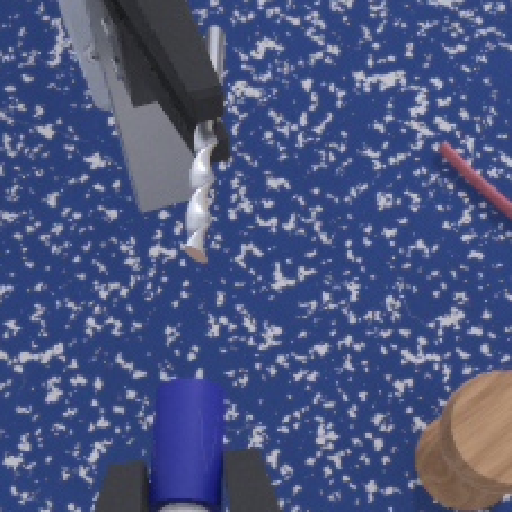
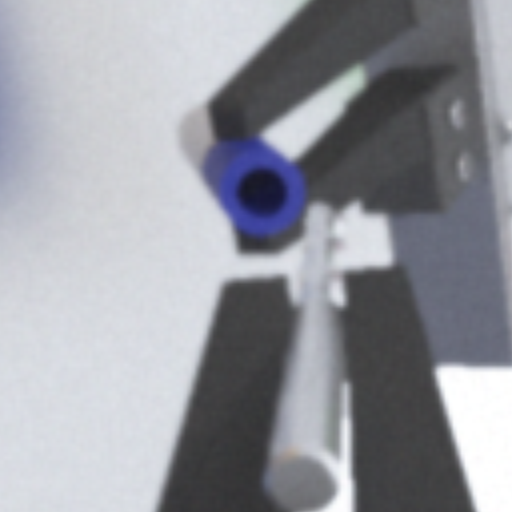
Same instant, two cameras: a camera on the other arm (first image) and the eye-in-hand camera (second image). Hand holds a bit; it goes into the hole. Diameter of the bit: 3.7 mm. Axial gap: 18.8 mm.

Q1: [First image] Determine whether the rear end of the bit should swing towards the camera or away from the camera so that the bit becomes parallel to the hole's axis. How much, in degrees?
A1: towards, 12 degrees
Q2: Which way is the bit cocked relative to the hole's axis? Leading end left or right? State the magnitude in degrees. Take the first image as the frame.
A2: left, 1 degree
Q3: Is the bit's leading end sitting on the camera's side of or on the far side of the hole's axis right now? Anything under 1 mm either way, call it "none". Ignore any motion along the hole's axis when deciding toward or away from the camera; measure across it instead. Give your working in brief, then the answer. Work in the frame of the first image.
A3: The first image: leading end at (196, 254), hole at (190, 393)
The second image: leading end at (328, 217), hole at (262, 192)
Let g be the gap along the axis, d the offset away from the first image's camera, and s the offset to the right in the first image
s ≈ -0.2 mm
In the first image it looks 18.2 mm out along the axis: 0.9 g - 0.44 d = 18.2
In the second image it looks 2.8 mm across the axis (right is positive): -0.91 d + 0.41 s = 2.8
Solving: g = 18.7 mm, d = -3.2 mm
Answer: camera's side
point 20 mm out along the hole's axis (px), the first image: (196, 261)
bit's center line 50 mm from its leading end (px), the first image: (213, 56)
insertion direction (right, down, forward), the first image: [-0.01, 0.93, -0.38]
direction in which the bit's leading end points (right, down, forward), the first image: [0.00, 0.82, -0.57]
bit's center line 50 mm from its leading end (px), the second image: (308, 428)
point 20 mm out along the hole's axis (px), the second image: (296, 229)
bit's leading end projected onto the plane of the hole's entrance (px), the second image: (292, 184)
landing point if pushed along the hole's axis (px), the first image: (189, 382)
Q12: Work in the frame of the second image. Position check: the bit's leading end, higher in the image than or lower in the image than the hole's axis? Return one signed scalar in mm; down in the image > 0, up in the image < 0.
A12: -0.7
